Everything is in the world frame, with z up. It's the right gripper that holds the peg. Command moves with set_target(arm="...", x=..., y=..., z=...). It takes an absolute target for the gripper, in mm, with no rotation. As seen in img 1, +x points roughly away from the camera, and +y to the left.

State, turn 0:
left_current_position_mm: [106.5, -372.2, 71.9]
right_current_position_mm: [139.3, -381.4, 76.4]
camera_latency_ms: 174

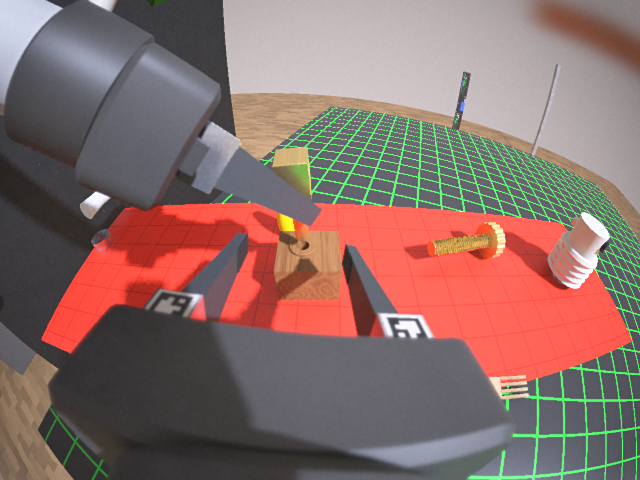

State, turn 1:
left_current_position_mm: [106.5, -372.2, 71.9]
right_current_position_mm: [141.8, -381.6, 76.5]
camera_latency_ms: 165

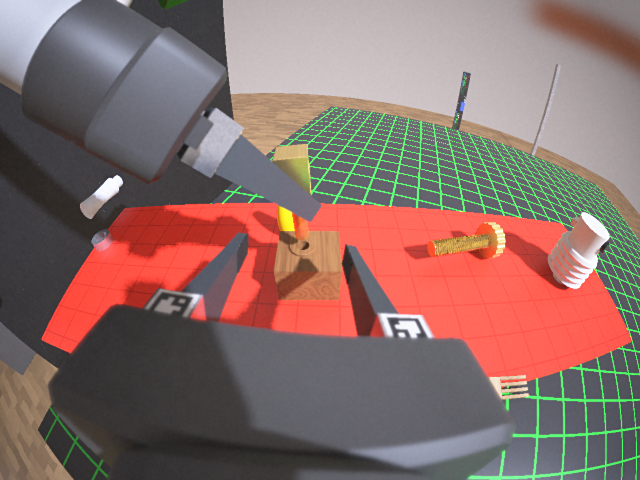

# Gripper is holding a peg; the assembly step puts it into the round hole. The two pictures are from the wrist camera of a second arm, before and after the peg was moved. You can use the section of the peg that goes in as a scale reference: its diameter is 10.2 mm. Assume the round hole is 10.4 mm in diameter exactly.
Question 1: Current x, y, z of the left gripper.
[106.5, -372.2, 71.9]
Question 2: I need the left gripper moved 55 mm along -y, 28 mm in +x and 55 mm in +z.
set_target(arm="left", x=134.5, y=-427.2, z=126.9)
